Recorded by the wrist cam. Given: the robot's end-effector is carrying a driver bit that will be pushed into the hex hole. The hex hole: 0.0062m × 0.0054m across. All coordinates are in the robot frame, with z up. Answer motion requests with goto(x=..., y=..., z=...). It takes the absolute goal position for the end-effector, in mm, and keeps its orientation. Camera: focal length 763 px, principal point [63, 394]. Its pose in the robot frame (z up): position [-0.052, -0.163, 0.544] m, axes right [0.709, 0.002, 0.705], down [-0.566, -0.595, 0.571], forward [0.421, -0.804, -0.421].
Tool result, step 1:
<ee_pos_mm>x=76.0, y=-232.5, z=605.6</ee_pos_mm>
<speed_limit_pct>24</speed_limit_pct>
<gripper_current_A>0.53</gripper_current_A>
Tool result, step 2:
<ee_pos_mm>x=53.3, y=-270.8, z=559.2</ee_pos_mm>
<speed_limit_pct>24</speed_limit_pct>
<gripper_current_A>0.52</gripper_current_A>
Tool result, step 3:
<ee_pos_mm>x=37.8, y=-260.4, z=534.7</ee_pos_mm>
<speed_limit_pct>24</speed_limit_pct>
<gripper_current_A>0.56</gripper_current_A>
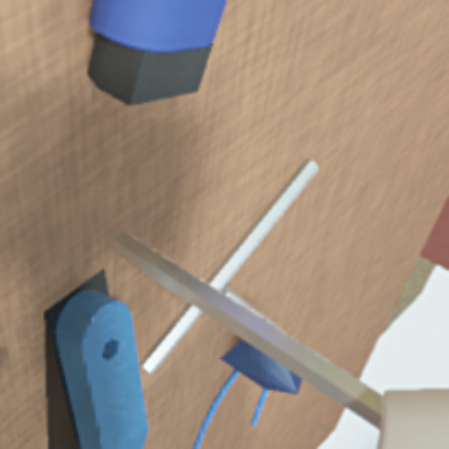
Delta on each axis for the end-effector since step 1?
x=-38.2, y=-27.9, z=-70.9

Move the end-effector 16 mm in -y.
goto(x=37.8, y=-276.4, z=534.7)

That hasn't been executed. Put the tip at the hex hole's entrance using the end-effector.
goto(x=37.6, y=-295.1, z=534.7)
